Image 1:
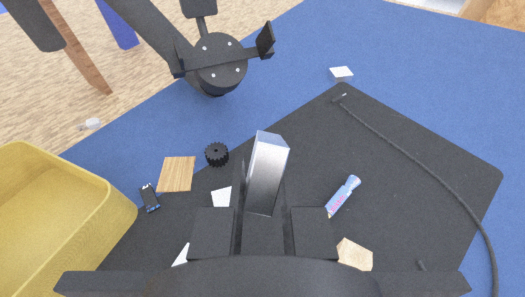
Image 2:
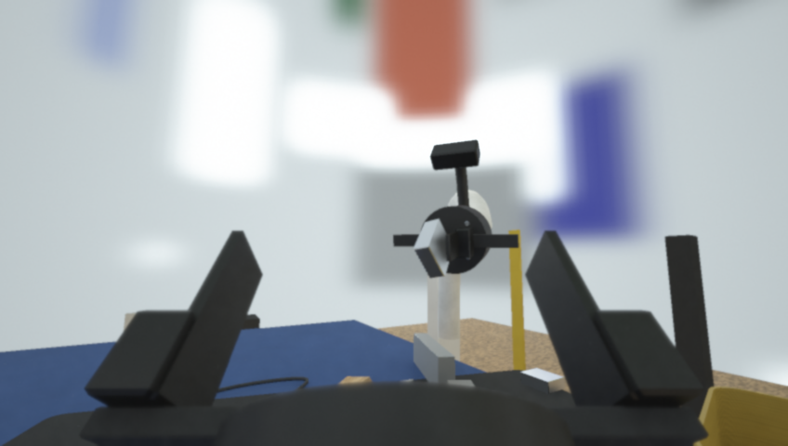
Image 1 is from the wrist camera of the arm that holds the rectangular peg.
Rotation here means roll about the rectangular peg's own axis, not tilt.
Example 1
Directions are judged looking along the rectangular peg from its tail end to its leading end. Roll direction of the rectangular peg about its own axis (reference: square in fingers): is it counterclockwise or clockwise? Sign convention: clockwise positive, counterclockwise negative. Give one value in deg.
13
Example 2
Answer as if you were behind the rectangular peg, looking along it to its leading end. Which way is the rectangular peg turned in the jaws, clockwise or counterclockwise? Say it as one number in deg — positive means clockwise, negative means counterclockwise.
13
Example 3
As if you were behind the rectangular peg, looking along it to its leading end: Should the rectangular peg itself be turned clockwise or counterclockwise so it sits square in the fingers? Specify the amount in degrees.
13° counterclockwise
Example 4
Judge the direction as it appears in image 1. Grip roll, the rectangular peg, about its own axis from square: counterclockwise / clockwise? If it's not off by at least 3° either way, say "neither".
clockwise
